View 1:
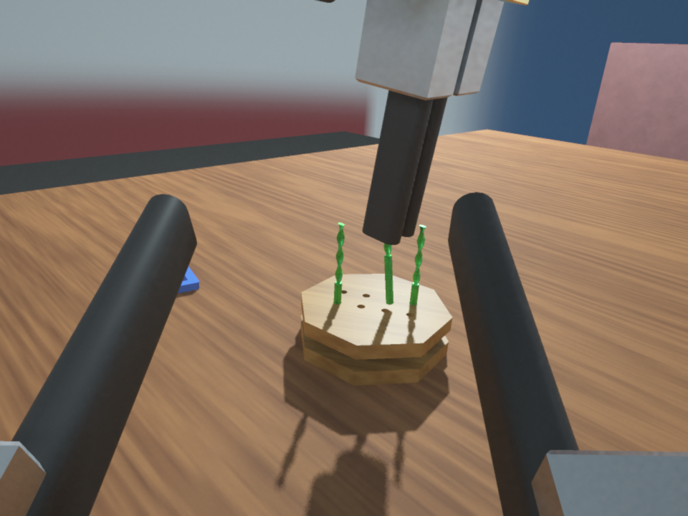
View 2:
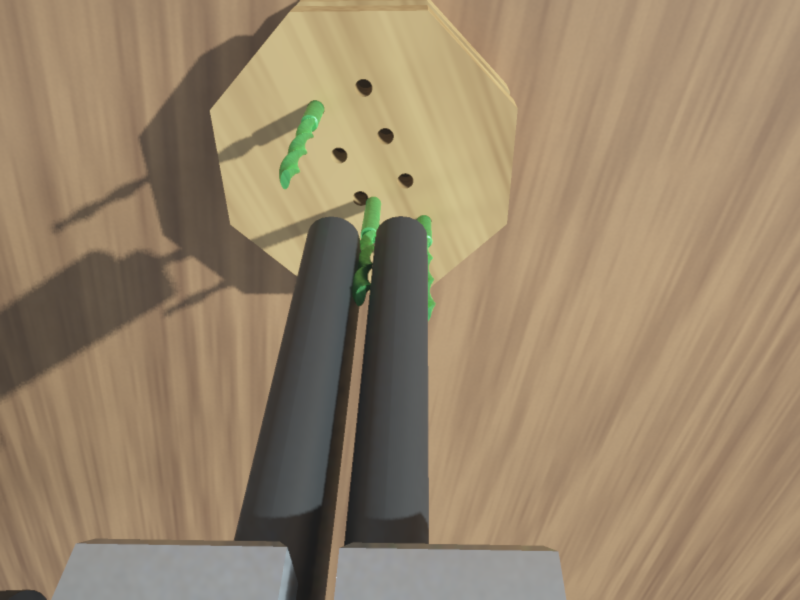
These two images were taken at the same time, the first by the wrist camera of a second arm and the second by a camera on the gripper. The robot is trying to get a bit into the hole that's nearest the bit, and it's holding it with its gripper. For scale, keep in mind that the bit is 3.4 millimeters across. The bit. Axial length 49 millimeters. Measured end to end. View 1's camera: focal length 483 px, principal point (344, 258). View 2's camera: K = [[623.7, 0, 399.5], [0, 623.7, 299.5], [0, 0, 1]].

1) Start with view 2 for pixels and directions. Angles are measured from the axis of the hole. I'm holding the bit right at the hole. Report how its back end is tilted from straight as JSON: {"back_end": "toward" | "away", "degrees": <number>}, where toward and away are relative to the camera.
{"back_end": "toward", "degrees": 8.8}

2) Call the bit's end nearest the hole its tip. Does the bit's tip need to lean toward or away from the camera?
It needs to lean toward the camera.

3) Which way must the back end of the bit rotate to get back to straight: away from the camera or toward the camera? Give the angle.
Away from the camera, 8.8°

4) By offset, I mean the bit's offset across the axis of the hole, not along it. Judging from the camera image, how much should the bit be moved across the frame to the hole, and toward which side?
3.0 mm toward the left

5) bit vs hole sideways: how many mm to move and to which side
3.0 mm, left

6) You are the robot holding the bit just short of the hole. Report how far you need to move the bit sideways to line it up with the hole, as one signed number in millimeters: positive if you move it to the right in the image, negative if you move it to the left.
-3.0 mm
